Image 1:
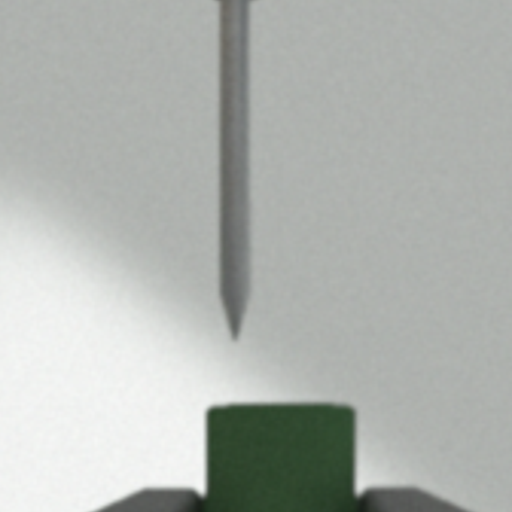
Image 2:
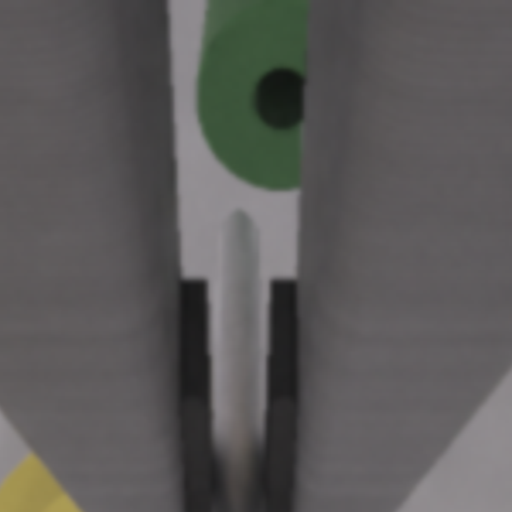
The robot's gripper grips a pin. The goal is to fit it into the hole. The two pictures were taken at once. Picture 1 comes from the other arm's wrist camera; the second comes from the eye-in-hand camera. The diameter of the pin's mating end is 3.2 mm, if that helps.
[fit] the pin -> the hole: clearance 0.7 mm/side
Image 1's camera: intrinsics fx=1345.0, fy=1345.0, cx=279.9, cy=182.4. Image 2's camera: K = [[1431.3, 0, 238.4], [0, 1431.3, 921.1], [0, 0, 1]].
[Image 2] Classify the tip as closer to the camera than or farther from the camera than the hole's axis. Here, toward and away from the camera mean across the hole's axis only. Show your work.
Image 2: tip at (238, 211), hole at (282, 100)
Image 1: tip at (235, 341), hole at (280, 406)
Let g be the gap along the axis, d the offset away from image 2's camera, and s the offset to the right in image 2
s ≈ -3.3 mm
In image 2 it looks 7.8 mm out along the axis: 0.28 g + 0.96 d + 0.04 s = 7.8
In image 1 it looks 6.4 mm out along the axis: 1.0 g - 0.02 d + 0.05 s = 6.4
Solving: g = 6.7 mm, d = 6.3 mm
=> Farther
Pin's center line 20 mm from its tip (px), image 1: (234, 146)
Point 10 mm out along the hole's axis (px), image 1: (280, 301)
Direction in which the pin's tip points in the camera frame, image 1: [0.01, 0.98, -0.20]
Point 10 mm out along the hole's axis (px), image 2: (282, 142)
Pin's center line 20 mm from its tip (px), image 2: (238, 316)
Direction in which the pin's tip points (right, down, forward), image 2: [0.00, -0.72, 0.69]
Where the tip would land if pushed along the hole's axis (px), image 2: (240, 181)
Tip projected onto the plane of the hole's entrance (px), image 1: (234, 409)
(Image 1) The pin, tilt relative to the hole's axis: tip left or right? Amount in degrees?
1° right
